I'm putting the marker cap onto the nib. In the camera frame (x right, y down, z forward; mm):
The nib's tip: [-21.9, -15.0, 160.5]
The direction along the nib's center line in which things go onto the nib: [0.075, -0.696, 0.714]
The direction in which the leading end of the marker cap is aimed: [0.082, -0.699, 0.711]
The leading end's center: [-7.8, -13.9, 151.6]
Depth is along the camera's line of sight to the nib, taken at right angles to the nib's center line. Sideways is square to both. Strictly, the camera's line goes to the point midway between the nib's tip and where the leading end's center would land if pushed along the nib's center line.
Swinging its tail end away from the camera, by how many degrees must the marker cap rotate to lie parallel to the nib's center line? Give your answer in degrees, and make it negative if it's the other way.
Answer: 0
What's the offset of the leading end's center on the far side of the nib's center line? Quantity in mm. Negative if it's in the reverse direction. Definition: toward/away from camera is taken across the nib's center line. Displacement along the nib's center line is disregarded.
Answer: -9
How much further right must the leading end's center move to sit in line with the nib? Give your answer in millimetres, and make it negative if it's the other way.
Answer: -13
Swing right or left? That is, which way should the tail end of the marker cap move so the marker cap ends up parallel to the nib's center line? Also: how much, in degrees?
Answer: 0°
